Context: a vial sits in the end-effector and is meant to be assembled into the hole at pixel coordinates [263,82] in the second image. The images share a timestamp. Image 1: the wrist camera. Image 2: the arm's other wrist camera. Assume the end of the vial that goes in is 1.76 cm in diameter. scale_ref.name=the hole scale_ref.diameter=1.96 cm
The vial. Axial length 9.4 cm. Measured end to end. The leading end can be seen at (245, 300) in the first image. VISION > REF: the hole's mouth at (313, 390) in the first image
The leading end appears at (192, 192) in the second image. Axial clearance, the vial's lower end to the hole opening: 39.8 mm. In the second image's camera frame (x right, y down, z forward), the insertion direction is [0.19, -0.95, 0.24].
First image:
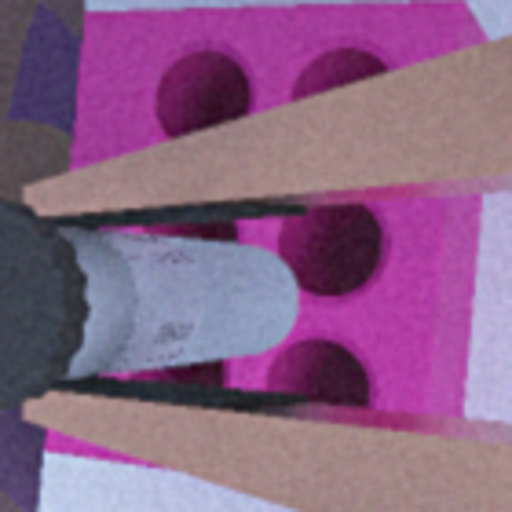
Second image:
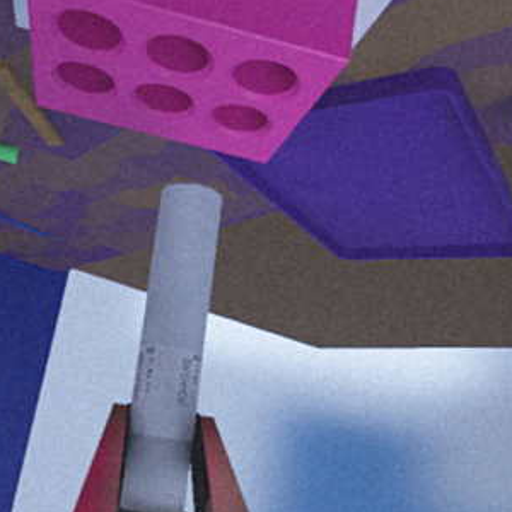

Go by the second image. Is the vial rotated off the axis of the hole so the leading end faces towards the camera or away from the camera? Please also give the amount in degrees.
0 degrees

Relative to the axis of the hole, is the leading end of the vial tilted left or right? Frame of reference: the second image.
Left

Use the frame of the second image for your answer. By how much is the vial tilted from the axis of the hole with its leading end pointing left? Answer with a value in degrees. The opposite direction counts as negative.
3
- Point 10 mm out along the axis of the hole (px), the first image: (299, 390)
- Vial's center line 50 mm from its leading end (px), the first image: (129, 302)
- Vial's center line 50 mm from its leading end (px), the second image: (169, 363)
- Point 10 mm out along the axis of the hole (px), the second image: (258, 111)
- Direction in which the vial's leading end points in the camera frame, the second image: [0.14, -0.96, 0.24]
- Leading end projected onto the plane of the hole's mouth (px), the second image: (215, 73)
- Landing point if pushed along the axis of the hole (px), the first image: (309, 311)
